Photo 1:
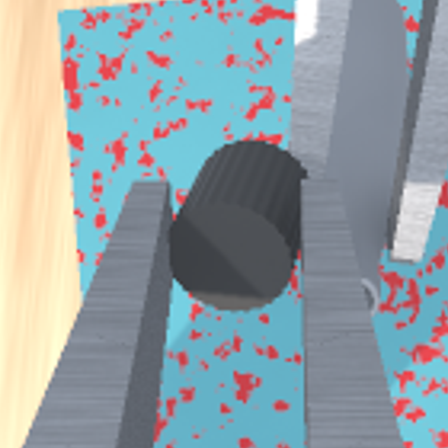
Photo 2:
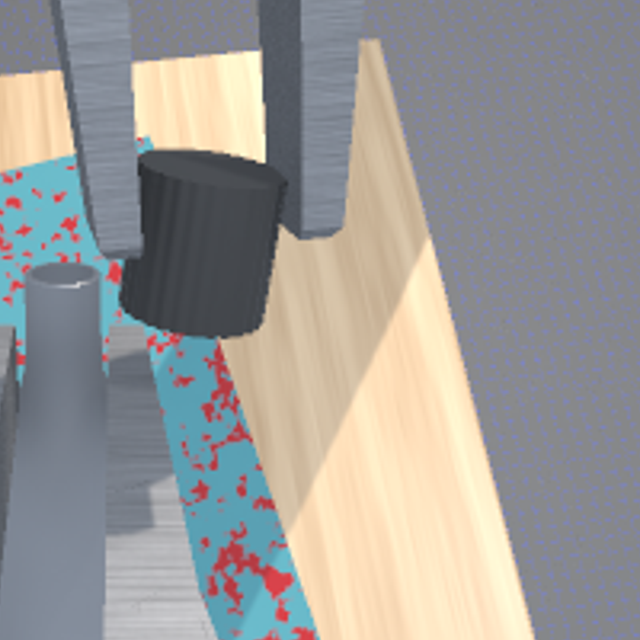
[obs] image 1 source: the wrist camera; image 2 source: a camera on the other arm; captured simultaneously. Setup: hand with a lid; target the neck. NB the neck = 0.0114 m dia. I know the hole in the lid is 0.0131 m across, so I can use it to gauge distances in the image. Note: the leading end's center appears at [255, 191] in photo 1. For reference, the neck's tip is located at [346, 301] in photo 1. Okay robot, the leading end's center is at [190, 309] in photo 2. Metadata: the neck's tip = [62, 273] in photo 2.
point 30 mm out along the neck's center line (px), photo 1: [342, 430]
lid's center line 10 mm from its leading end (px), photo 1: [241, 225]
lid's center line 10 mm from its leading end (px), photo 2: [201, 236]
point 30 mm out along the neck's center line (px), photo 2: [59, 70]
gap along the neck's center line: 1.9 mm
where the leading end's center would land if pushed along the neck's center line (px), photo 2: [190, 323]
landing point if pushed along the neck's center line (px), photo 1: [257, 185]
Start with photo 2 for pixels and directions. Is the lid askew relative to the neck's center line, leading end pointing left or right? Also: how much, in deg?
left, 7°
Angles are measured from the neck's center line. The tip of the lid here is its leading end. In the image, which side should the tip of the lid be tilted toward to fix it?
Right
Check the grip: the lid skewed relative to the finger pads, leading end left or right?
left
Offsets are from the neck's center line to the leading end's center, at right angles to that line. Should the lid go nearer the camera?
No
